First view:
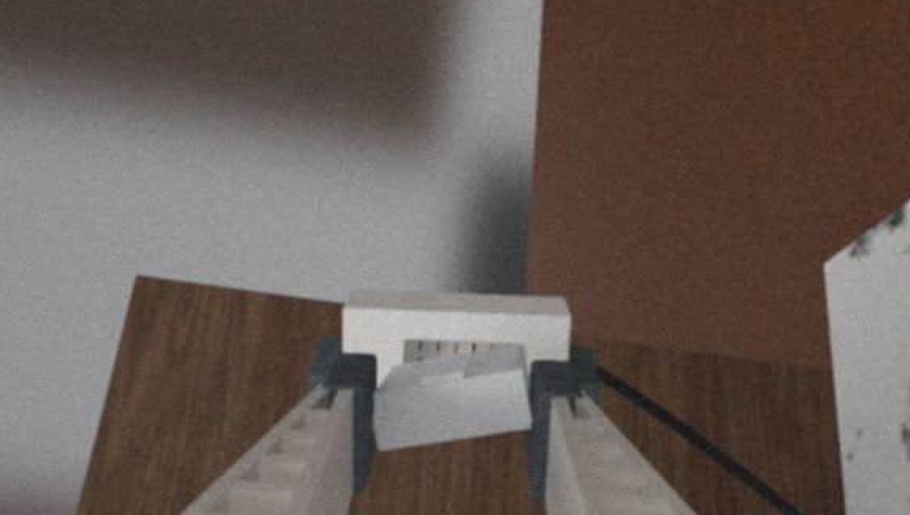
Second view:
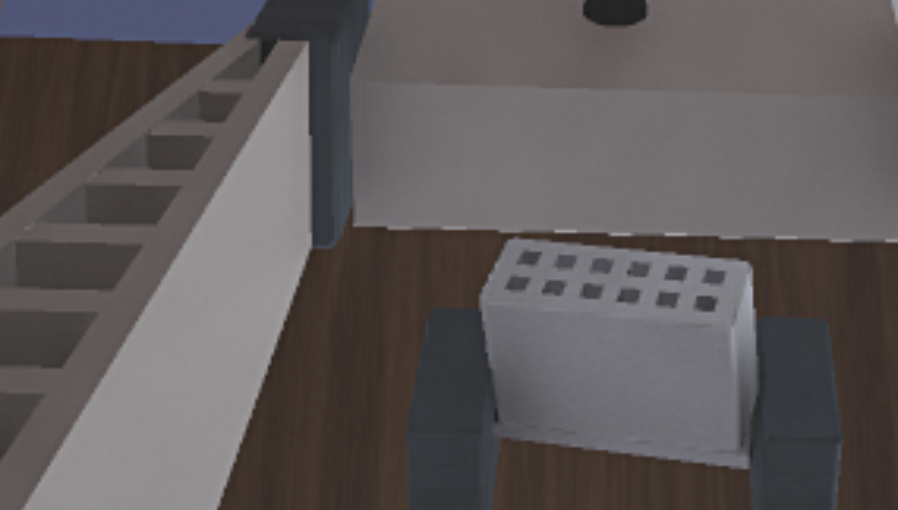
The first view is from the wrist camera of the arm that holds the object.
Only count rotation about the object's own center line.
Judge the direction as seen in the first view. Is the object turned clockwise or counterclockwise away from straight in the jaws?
counterclockwise
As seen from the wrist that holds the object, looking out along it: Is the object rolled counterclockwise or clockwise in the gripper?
counterclockwise
